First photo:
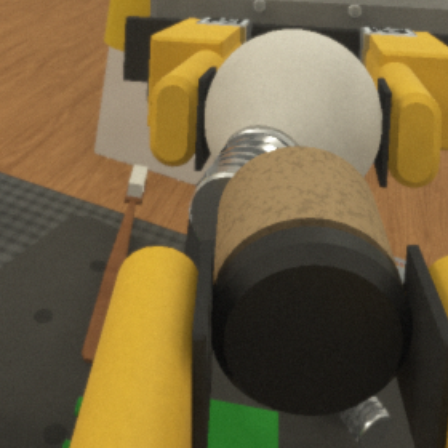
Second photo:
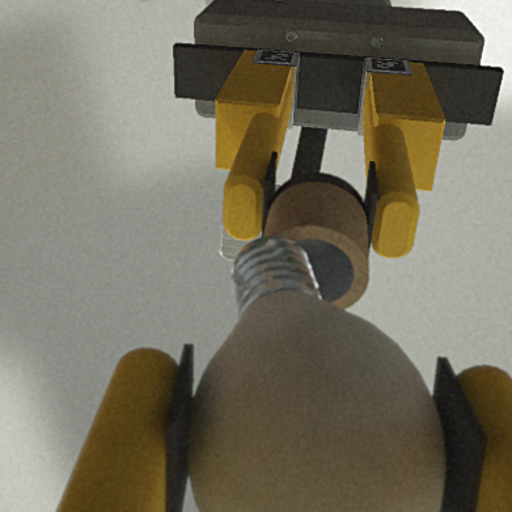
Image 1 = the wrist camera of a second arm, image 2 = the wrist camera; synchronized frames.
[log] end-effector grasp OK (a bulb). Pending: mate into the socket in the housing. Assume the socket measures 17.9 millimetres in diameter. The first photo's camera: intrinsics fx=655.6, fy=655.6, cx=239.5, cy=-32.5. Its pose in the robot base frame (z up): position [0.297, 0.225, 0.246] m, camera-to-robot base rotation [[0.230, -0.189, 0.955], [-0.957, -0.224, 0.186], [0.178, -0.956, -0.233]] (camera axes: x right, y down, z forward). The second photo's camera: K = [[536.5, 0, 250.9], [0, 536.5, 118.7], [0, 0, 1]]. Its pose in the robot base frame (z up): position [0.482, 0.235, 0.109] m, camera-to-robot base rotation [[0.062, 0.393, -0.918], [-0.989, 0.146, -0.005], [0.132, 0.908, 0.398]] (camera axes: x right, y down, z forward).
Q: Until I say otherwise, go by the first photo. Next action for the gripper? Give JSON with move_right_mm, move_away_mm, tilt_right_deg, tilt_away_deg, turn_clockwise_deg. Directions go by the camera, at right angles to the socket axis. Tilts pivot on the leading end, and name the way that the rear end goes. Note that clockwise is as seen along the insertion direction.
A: {"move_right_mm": 9.6, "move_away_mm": -1.7, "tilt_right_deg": -17, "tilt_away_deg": -1, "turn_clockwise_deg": 0}
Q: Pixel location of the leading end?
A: (235, 221)
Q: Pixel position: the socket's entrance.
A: (296, 218)
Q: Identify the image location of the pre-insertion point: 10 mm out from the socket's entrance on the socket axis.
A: (292, 182)
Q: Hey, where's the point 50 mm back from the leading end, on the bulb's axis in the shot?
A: (303, 97)
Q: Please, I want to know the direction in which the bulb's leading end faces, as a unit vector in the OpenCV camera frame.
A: [-0.31, 0.21, -0.93]
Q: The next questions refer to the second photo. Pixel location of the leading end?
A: (268, 265)
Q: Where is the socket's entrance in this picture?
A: (312, 272)
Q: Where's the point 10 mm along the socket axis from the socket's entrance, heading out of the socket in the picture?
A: (309, 305)
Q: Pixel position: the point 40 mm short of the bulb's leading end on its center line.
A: (314, 444)
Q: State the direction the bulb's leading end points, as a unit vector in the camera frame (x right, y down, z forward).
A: [-0.14, -0.42, 0.90]
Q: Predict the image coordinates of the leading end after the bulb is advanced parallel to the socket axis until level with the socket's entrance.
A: (270, 258)
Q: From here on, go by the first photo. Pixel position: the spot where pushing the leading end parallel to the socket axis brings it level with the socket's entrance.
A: (235, 230)
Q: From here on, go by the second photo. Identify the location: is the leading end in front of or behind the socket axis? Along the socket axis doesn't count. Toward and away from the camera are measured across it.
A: In front
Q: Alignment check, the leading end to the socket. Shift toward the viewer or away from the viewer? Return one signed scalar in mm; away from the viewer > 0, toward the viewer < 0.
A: 2
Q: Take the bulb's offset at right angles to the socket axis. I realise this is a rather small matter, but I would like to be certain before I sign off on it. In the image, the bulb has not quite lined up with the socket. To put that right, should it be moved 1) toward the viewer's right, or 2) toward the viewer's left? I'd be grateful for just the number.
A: 1
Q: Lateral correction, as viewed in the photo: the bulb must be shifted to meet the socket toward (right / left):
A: Right
